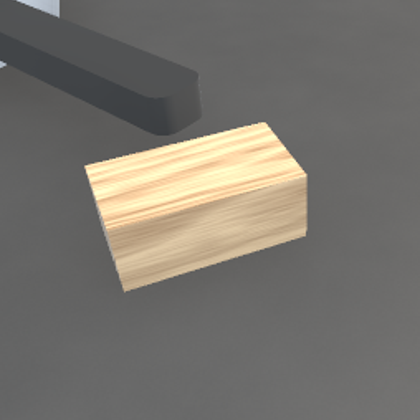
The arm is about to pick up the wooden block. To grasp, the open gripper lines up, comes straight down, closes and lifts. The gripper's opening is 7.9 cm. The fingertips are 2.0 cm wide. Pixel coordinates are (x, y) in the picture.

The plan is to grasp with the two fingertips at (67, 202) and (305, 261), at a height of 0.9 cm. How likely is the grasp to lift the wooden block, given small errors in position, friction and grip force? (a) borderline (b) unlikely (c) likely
c
